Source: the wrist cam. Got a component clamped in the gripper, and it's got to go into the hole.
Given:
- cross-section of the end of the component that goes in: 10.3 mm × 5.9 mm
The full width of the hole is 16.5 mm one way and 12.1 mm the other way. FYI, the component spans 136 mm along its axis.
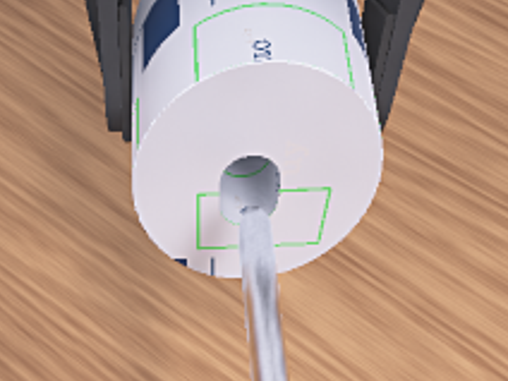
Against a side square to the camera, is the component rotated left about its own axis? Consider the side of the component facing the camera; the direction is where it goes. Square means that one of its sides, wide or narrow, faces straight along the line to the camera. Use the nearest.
no
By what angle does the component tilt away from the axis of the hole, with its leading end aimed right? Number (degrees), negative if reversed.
-1
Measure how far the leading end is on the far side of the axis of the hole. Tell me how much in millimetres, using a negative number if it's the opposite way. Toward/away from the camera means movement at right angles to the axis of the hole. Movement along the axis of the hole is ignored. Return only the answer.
-4.8
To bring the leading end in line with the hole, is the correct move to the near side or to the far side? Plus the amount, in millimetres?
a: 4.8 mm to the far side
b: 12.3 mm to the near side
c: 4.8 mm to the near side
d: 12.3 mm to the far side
a
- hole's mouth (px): (249, 192)
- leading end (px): (252, 219)
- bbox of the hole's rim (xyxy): [218, 155, 280, 225]
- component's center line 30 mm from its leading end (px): (267, 353)
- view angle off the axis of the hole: 42°
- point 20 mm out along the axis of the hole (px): (255, 272)
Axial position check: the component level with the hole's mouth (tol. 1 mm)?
no
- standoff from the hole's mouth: 12.0 mm
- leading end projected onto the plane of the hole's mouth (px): (248, 171)
